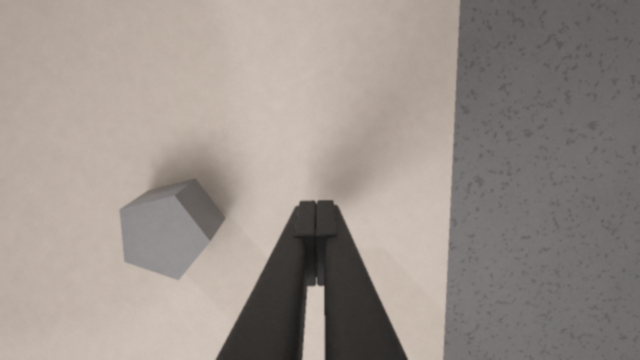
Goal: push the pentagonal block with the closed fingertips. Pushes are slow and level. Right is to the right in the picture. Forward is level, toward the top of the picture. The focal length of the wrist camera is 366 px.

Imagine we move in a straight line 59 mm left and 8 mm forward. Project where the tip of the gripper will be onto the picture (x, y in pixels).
(167, 202)

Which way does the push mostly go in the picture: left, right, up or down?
left

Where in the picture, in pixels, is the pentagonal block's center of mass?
(173, 226)

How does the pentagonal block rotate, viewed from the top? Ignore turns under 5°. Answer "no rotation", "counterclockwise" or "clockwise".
counterclockwise

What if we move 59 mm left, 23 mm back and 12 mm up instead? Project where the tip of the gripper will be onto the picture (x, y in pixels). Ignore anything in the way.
(165, 289)

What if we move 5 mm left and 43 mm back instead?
(305, 313)
